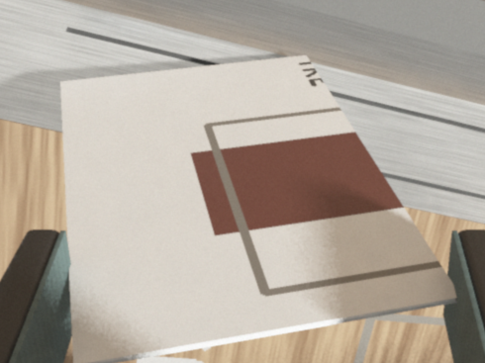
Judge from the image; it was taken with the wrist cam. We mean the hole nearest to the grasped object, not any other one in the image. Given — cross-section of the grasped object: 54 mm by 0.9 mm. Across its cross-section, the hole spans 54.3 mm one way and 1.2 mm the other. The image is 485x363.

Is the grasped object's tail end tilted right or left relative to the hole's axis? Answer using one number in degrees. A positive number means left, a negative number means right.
-9.1
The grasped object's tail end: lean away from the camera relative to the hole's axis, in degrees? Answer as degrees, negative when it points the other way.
-1.3
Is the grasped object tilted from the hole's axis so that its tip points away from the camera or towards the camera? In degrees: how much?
1.3 deg away
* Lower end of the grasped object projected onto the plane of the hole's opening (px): (187, 54)
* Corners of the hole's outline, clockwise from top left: (71, 27), (295, 82), (294, 86), (70, 32)
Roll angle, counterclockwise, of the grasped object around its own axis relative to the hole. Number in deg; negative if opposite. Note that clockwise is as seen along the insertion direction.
17.5
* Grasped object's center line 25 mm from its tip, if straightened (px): (184, 125)
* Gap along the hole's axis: 8.0 mm
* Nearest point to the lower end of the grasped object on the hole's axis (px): (185, 73)
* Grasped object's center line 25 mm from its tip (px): (205, 122)
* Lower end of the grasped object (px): (187, 69)
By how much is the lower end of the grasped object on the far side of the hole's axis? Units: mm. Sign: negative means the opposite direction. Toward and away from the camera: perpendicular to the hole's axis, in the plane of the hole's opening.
-1.0
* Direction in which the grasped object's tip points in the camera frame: [-0.25, -0.46, 0.85]
